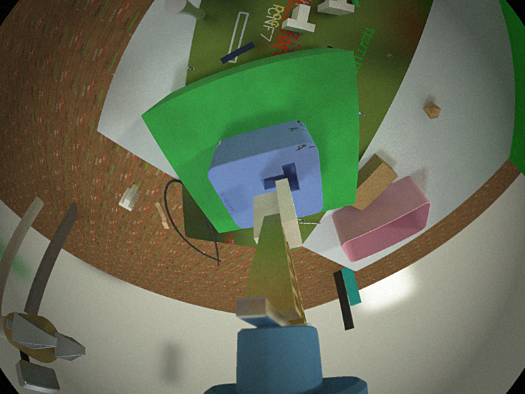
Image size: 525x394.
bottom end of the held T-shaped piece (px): [273, 196]

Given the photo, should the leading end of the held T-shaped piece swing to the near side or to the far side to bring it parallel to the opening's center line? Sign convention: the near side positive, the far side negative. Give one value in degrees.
+3.5
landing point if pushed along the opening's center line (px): [271, 182]
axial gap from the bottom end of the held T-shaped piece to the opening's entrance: 18 mm
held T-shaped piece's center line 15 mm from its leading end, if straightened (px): [274, 211]
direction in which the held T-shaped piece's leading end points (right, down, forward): [-0.04, -0.65, 0.76]
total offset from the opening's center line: 7 mm
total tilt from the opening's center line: 3.6°
